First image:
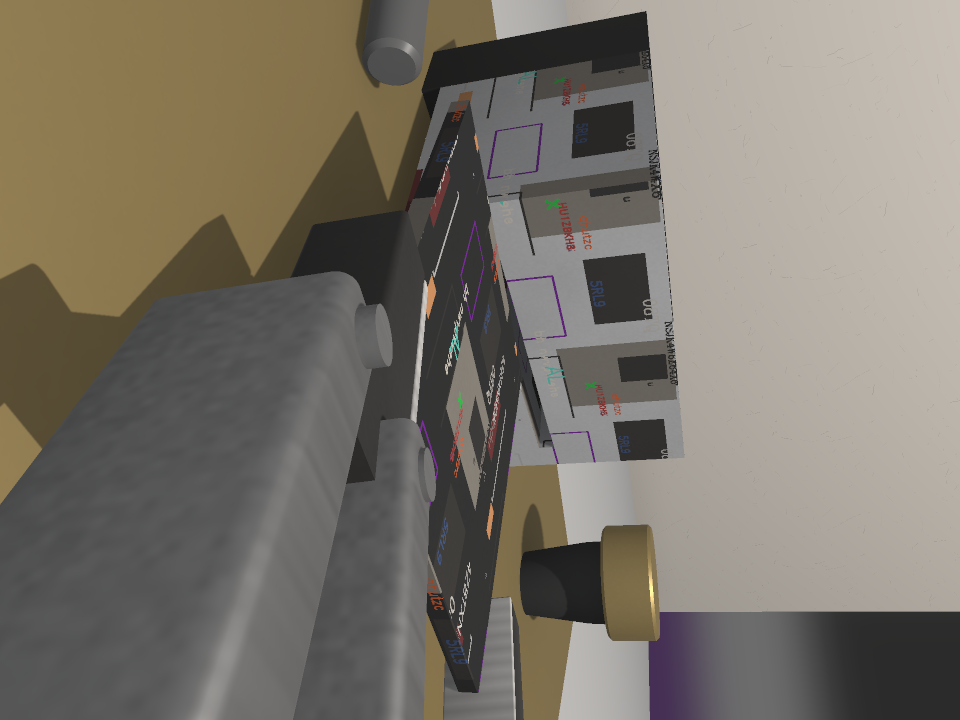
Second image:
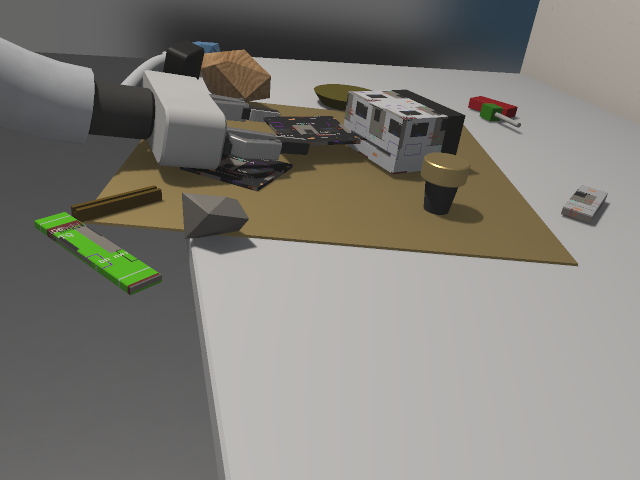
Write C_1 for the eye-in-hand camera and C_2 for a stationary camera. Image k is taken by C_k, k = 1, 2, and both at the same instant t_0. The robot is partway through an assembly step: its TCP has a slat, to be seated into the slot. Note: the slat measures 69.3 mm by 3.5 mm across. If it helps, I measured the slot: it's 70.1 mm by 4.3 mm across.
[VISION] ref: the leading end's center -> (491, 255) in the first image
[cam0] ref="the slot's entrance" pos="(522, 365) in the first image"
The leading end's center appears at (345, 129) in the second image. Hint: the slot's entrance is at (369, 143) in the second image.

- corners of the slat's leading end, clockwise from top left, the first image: (451, 101), (469, 99), (521, 374), (507, 375)
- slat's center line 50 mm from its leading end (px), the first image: (455, 421)
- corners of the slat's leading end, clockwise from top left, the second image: (332, 116), (360, 140), (360, 143), (331, 119)
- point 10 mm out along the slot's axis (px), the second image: (361, 143)
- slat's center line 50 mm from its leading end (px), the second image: (301, 130)
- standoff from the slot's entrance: 3.9 mm
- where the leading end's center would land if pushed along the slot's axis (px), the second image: (348, 129)
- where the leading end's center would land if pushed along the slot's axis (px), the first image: (492, 244)
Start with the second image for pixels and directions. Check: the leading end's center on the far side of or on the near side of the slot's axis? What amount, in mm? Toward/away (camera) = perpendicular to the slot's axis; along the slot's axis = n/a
far side, 36.3 mm
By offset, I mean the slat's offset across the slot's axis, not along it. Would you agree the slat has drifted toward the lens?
No
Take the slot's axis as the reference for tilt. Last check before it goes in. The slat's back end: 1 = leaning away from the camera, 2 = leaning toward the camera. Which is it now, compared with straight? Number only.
1
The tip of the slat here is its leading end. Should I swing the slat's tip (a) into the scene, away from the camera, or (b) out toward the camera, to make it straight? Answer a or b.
a
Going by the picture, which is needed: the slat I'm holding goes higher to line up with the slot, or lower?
lower
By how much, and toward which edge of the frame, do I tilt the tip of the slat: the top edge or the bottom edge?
2° toward the top edge
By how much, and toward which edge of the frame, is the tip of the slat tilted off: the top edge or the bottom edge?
2° toward the bottom edge
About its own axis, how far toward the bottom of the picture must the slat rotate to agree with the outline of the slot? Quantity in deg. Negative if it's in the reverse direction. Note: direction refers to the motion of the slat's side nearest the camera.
-3
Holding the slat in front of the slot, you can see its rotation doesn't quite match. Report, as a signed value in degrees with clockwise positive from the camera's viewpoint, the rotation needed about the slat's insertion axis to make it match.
-3 degrees
